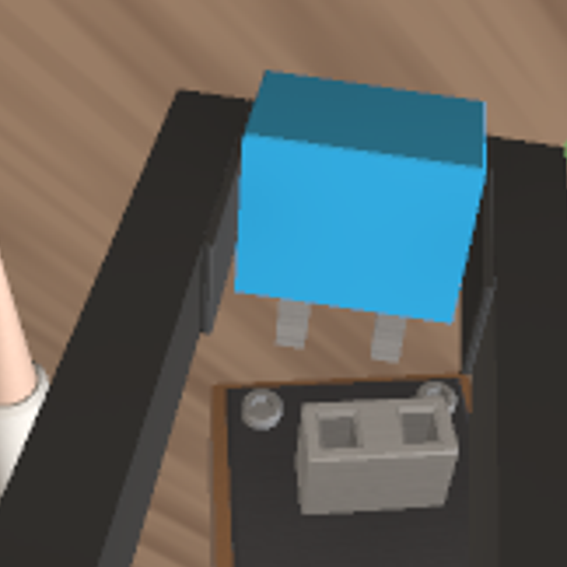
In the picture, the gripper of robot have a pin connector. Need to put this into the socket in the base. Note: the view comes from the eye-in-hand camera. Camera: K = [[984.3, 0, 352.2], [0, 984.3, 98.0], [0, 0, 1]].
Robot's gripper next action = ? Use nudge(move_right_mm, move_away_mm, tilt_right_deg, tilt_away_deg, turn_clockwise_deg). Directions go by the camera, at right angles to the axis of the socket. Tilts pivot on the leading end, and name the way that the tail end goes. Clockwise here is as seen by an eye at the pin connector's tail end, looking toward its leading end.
nudge(7.5, 5.3, 1, -3, -14)
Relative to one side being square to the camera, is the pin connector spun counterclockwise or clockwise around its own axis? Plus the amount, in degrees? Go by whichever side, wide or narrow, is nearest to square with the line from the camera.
0°
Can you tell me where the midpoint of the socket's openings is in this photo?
(380, 426)
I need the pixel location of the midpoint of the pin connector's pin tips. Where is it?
(338, 342)
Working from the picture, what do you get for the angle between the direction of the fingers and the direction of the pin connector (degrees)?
93°
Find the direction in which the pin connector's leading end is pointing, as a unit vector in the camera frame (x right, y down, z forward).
[-0.10, 0.83, 0.55]
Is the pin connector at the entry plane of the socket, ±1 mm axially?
no
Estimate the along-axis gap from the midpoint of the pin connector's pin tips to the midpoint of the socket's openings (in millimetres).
22.6 mm
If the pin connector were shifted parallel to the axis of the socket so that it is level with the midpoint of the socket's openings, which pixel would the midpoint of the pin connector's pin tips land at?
(322, 448)
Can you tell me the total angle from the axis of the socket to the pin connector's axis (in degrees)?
3°
